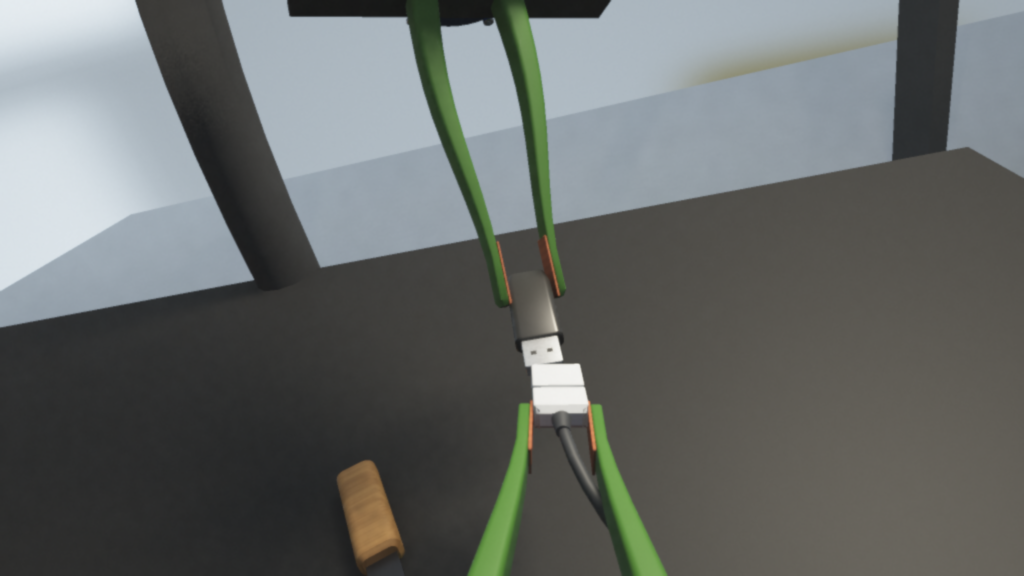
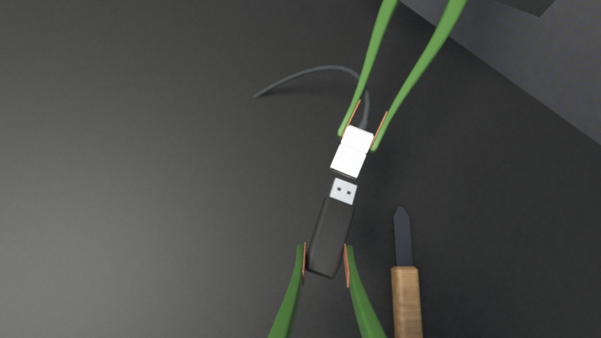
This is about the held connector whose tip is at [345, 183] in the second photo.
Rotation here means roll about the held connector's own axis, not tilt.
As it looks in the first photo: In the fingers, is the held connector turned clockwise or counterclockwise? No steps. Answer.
Counterclockwise

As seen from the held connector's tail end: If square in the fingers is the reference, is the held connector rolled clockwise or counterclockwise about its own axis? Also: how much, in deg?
Clockwise, 12.9°

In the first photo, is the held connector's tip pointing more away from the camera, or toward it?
Toward

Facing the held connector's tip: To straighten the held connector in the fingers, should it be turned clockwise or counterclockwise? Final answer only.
Clockwise
